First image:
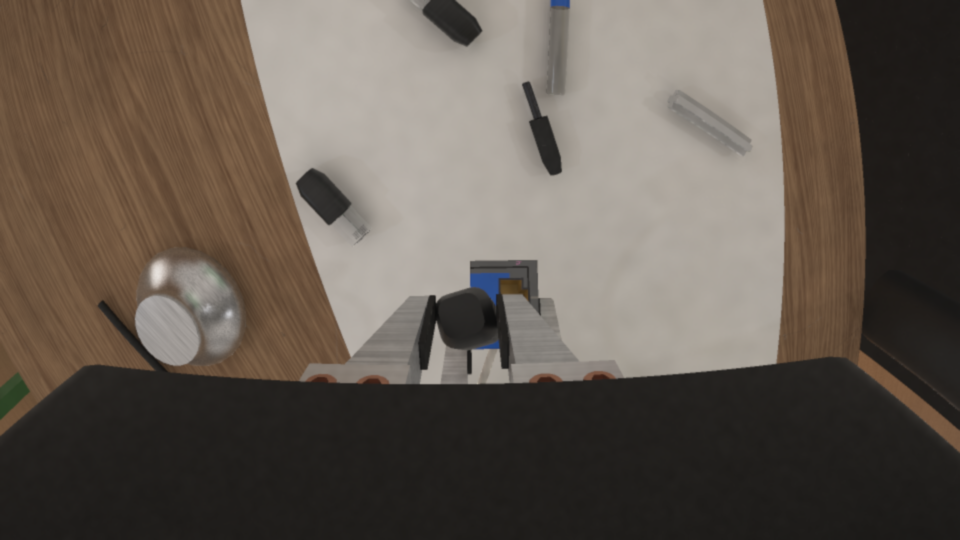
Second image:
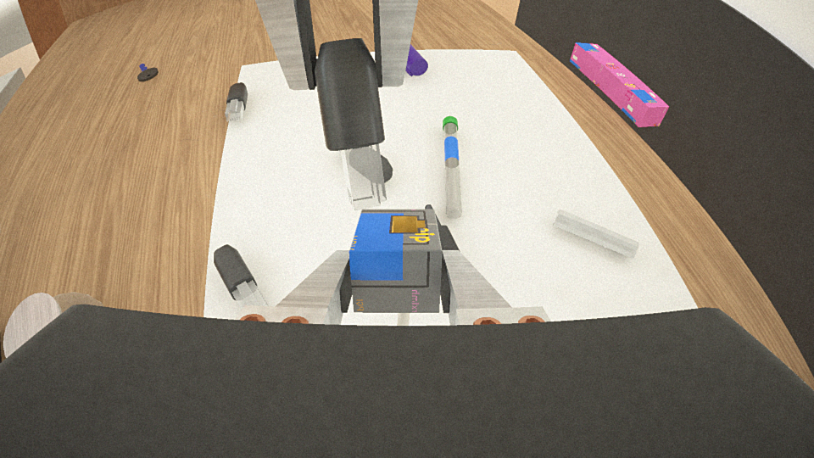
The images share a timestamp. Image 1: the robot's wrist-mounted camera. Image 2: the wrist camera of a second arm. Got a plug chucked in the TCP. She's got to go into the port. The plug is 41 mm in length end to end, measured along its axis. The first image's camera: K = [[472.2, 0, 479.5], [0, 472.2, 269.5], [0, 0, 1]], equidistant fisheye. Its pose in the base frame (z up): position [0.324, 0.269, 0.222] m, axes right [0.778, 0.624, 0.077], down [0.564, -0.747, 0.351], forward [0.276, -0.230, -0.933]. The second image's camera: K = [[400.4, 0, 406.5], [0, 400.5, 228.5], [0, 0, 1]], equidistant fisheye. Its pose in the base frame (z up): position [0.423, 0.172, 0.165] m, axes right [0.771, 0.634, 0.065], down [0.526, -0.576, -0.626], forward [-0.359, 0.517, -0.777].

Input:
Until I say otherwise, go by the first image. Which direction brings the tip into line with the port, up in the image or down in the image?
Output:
Up
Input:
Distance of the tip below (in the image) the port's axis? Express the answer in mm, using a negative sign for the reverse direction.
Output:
+10.0
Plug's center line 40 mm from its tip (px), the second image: (341, 45)
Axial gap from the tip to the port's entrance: 9.9 mm
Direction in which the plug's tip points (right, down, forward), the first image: [0.12, 0.18, 0.98]
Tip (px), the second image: (364, 202)
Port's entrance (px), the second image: (404, 224)
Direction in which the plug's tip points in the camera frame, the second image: [0.12, 0.93, 0.33]
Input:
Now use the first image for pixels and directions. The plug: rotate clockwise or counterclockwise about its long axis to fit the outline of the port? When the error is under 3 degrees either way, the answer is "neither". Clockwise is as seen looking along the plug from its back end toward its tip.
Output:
Clockwise
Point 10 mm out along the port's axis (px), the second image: (404, 190)
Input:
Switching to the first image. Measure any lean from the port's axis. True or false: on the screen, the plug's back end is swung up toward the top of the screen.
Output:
True
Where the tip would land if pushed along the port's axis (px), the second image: (365, 238)
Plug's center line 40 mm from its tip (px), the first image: (461, 315)
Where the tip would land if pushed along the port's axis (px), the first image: (481, 327)
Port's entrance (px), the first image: (511, 297)
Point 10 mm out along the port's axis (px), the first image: (513, 295)
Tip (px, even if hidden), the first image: (481, 327)
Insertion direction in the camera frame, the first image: [0.00, 0.13, 0.99]
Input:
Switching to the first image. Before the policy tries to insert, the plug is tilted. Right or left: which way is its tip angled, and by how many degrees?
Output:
Right, 7 degrees
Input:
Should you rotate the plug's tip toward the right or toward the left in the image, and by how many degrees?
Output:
Toward the left, 7°
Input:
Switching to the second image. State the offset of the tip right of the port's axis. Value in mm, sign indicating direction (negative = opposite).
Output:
-10.9
